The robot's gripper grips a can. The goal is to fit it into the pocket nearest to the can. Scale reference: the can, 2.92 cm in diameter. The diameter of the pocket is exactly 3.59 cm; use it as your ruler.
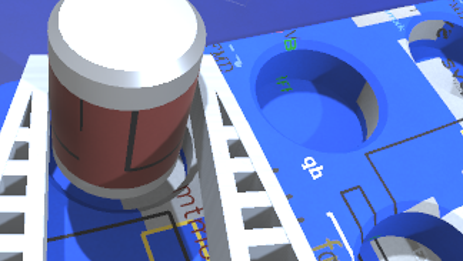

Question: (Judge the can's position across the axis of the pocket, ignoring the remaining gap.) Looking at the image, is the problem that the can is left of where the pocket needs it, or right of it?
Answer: It's left of it.
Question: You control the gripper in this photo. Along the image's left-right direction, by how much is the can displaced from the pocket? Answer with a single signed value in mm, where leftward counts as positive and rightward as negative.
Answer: +1 mm
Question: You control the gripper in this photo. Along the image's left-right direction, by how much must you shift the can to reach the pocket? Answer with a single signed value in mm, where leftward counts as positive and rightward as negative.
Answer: -1 mm
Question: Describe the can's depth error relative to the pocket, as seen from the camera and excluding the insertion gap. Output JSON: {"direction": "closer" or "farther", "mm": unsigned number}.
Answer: {"direction": "closer", "mm": 3}
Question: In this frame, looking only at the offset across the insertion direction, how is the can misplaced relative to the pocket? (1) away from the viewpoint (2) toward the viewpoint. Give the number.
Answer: 2
